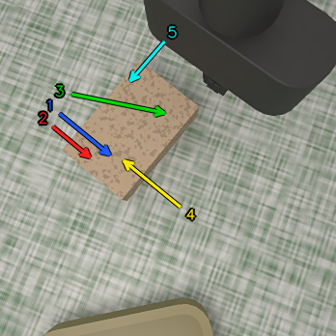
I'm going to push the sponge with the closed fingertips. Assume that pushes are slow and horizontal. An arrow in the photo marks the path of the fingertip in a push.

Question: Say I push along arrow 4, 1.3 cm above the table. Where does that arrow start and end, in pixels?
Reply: From (179, 206) to (124, 161)

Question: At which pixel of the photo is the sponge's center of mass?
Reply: (133, 132)

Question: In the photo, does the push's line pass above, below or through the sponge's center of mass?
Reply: Below it

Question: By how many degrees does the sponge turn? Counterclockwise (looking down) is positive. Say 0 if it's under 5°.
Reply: -23
